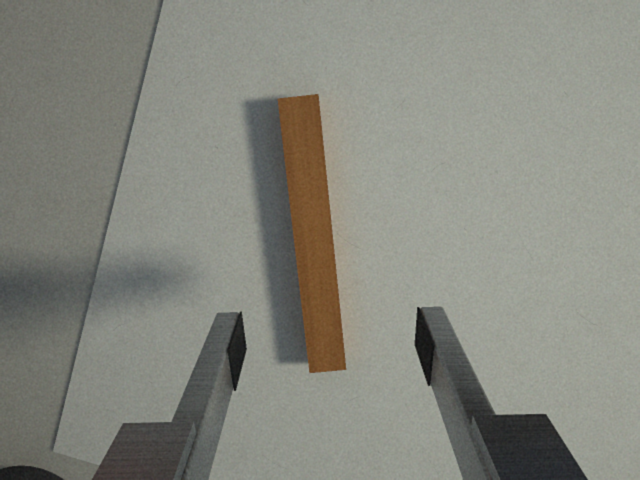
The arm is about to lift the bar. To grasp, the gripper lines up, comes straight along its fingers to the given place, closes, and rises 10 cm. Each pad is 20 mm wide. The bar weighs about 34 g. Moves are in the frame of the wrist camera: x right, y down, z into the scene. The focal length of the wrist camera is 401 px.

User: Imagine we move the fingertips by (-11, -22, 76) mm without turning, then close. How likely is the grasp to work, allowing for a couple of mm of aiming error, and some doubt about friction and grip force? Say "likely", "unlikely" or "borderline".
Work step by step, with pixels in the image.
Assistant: Open fingertips: (249, 267) and (368, 264)
Their height above the table: 8 mm
Way in: clear.
The fingers overlap it by 9 mm from their tips.
Width at the pads: 23 mm
Once gripped, the pads press on it head-on.
Weight: about 34 g
Center of mass: (314, 239)
The pads can hold that.
Answer: likely

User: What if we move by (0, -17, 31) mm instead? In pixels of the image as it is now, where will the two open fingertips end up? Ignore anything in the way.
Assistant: (255, 283) and (401, 279)

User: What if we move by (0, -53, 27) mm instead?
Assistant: (254, 214) and (403, 209)
